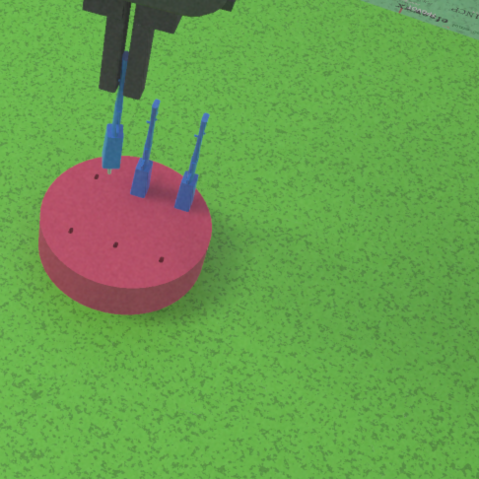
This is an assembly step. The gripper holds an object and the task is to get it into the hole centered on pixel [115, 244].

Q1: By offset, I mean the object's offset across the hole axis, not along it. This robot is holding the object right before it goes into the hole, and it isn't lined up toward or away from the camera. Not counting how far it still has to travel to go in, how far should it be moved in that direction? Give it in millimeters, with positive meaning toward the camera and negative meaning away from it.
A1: +3.7 mm

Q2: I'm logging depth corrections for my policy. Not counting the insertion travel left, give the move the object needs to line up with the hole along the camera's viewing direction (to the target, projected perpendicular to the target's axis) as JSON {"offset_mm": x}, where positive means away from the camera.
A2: {"offset_mm": -3.7}

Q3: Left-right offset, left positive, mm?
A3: 10.2 mm

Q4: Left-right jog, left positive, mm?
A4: -10.2 mm

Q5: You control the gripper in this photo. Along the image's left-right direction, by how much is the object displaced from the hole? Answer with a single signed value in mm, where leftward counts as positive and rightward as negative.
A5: +10.2 mm
